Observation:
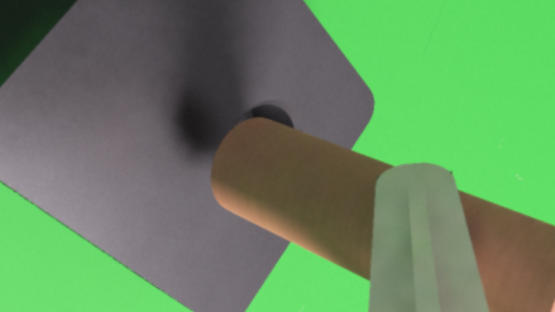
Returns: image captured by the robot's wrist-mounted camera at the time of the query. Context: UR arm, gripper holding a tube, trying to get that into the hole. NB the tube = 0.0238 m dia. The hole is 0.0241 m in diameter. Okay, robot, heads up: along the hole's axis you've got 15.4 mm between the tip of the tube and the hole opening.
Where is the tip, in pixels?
x=250, y=164

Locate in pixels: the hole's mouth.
x=265, y=148

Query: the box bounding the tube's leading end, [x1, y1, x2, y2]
[210, 117, 286, 211]

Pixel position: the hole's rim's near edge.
x=234, y=136

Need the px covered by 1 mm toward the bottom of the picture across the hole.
3.7

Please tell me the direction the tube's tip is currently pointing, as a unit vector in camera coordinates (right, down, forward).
[-0.75, -0.22, 0.62]

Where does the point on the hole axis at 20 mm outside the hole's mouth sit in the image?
x=315, y=167

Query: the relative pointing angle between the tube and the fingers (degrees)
49.1 degrees

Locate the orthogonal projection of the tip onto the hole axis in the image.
x=303, y=162

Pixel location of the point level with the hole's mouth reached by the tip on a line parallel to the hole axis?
x=212, y=149

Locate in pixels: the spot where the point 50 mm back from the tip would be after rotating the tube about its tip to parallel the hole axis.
x=406, y=227

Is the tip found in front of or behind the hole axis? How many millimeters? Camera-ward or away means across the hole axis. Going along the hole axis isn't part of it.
In front, 16.9 mm

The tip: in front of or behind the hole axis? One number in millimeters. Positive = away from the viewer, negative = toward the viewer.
-16.9

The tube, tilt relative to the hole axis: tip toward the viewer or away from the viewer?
Toward

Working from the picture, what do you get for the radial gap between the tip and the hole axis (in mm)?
17.7 mm

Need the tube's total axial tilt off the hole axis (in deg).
3.6 degrees
